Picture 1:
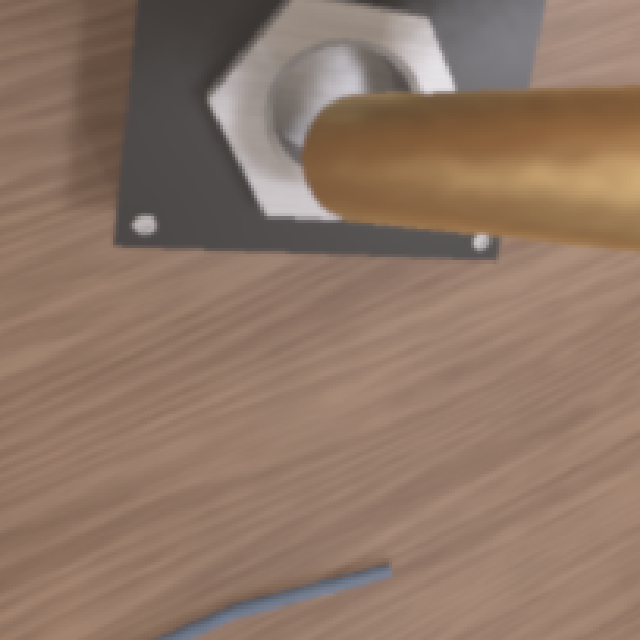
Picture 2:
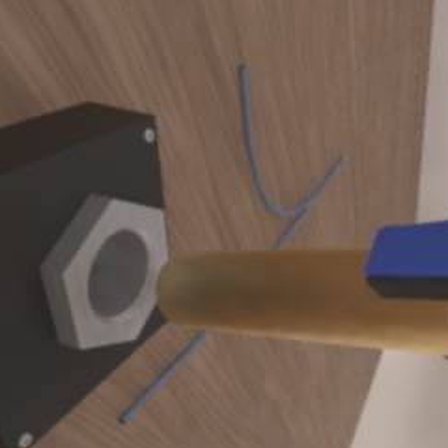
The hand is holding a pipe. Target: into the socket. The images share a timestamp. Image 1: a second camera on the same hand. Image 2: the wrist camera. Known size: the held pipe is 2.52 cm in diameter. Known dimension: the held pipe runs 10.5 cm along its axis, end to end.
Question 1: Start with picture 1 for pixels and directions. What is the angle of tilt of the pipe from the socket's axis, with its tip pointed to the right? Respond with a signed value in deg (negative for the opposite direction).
-27
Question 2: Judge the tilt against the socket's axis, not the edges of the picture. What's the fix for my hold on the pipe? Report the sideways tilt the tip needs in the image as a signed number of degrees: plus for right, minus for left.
27°
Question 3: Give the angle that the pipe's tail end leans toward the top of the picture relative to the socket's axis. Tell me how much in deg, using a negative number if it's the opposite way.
9
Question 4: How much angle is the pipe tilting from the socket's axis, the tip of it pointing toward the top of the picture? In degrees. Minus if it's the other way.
-9
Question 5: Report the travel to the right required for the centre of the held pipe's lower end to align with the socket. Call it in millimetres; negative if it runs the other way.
1.8
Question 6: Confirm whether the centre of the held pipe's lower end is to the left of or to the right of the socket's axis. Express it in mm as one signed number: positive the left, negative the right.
1.8
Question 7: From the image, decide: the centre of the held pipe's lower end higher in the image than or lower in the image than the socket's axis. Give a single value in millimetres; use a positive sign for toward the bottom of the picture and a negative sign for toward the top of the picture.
3.0
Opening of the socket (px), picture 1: [348, 116]
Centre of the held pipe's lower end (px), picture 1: [359, 157]
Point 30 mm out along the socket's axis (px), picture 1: [374, 152]
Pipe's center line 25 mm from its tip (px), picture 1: [442, 160]
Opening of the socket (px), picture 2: [124, 275]
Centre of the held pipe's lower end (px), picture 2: [189, 289]
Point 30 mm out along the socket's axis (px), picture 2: [204, 298]
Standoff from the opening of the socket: 22.3 mm
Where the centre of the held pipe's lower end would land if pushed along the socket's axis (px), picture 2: [131, 273]
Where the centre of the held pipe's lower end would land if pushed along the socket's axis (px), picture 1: [341, 130]
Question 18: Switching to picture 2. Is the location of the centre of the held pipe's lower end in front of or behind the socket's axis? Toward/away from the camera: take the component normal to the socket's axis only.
Behind
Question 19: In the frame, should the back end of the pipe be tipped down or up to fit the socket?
down
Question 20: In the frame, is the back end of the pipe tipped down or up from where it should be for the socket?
up
